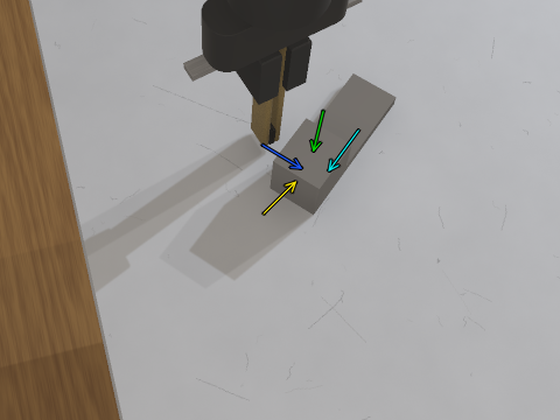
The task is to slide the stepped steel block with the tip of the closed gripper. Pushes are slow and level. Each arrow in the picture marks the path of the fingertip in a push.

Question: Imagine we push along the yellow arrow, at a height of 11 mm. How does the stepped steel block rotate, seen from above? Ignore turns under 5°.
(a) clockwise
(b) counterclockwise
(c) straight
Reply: c
